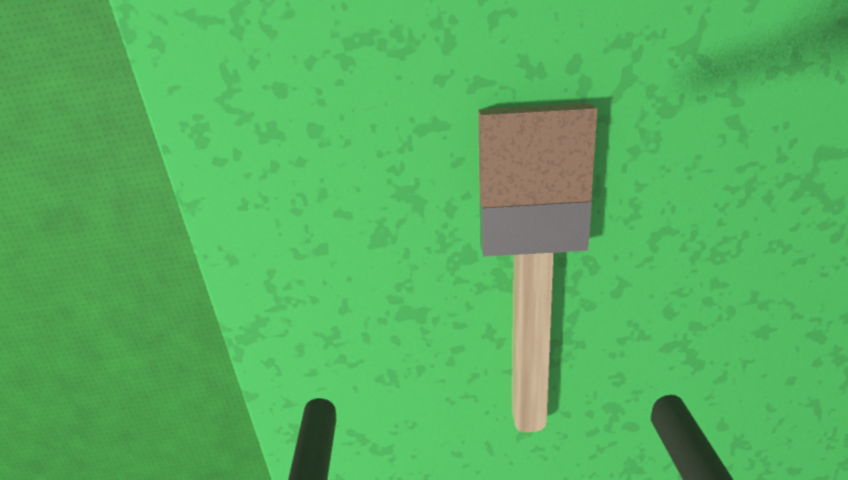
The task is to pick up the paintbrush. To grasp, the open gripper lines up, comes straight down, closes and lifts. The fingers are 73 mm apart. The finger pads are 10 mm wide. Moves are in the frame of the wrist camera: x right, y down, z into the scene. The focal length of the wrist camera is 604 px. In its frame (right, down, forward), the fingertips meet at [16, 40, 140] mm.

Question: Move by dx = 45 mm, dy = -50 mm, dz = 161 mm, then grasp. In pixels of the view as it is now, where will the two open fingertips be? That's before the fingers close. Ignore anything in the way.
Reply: [473, 218] and [619, 218]

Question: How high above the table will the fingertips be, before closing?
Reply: 8 mm

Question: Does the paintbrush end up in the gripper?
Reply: Yes.

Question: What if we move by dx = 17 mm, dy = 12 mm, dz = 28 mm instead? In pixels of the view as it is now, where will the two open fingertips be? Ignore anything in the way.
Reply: [414, 427] and [674, 424]

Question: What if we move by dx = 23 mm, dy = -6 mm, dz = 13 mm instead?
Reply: [436, 373] and [722, 371]
